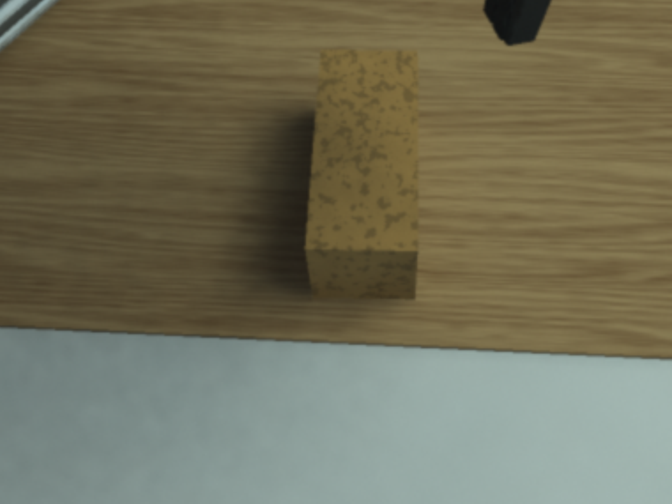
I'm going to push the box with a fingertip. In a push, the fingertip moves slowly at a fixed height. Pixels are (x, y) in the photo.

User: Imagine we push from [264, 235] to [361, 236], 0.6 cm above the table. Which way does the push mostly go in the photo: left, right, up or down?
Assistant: right

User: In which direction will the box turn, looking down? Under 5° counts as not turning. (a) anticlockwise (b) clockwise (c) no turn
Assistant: a
